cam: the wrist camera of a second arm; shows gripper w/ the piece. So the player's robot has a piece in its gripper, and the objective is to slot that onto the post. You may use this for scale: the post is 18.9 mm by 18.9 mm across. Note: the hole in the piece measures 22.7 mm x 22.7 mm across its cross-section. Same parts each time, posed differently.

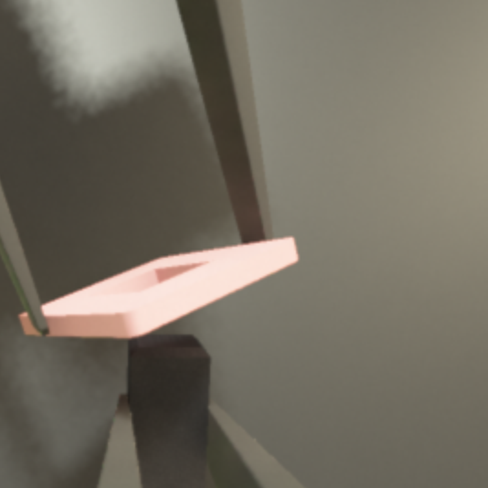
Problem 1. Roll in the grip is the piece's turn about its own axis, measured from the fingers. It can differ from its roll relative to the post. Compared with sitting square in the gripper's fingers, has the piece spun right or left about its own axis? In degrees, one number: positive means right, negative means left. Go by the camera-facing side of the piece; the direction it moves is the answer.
18

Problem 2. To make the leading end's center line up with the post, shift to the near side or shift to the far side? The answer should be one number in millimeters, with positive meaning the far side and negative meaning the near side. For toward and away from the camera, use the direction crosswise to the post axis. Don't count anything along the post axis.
0.0

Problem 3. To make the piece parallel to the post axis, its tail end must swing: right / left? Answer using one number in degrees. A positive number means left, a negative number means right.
-17

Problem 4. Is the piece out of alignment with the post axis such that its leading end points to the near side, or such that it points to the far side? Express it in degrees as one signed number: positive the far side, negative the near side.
2

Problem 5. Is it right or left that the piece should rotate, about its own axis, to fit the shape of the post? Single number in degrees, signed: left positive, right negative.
34

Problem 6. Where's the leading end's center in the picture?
(154, 299)

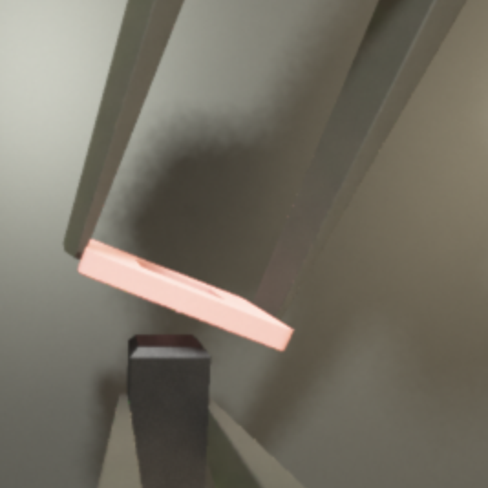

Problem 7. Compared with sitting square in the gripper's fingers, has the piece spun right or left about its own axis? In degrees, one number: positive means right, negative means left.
-20

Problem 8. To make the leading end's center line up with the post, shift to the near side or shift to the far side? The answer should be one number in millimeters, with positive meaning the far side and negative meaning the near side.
-10.8

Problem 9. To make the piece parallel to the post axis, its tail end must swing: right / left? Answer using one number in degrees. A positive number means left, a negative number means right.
21

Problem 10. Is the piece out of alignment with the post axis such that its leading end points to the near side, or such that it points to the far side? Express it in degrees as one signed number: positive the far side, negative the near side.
-2

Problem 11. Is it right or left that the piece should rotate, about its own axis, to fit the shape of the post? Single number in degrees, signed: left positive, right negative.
1

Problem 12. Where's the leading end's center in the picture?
(170, 297)

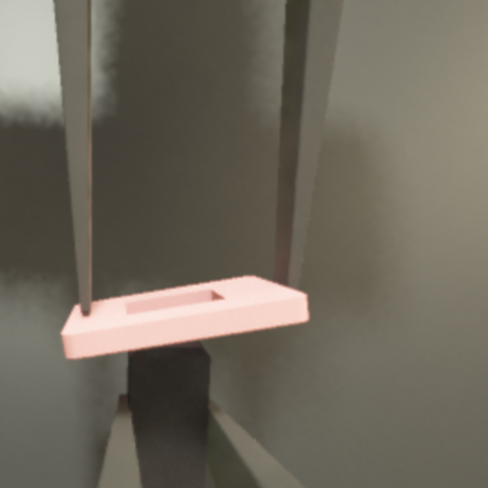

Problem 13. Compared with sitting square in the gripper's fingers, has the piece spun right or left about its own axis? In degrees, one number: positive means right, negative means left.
0

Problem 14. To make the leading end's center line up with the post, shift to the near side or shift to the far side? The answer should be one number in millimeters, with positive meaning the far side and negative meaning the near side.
1.5

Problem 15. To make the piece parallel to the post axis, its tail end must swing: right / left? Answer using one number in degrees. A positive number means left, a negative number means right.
-10

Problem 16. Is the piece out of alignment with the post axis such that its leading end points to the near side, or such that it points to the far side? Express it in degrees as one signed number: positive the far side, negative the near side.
-1

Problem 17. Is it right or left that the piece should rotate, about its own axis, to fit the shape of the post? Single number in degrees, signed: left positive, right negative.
-1

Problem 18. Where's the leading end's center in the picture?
(174, 322)

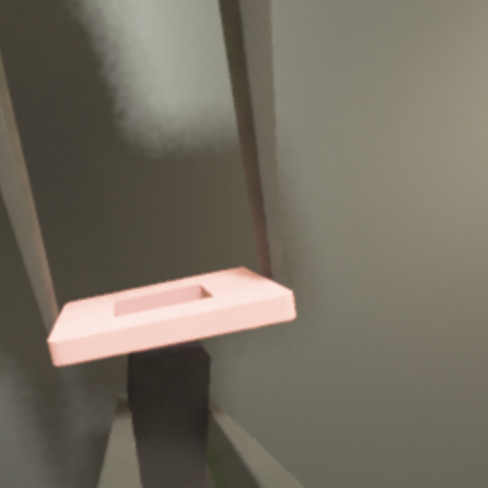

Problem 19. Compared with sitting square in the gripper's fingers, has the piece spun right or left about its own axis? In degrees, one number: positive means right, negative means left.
0

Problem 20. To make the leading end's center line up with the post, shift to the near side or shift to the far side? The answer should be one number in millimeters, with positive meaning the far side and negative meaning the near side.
2.6

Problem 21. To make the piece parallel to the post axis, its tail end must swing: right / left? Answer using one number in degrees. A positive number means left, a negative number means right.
-12

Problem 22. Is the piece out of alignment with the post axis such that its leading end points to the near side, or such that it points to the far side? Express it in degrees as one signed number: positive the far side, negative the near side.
2

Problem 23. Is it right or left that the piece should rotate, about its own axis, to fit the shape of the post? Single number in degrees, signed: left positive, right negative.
-1

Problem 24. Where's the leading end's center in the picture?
(163, 320)

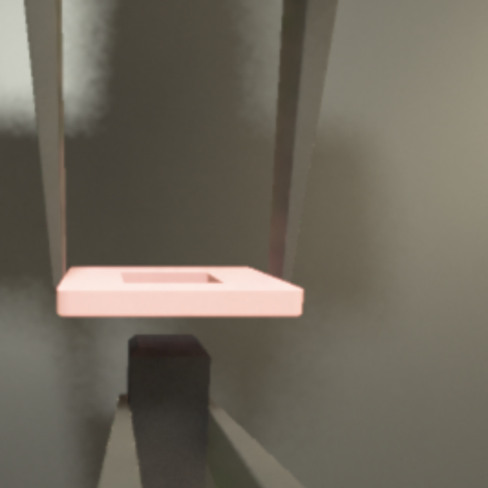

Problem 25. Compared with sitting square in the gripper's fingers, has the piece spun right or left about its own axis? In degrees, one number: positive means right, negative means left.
0

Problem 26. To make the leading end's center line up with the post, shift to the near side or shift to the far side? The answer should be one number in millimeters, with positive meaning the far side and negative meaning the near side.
0.0

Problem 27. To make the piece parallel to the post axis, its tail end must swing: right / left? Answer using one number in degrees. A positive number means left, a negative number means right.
0

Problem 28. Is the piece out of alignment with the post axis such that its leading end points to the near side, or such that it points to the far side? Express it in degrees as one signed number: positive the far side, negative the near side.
0

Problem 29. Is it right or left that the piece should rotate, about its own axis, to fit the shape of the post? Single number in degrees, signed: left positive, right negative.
0

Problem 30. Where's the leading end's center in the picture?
(168, 299)
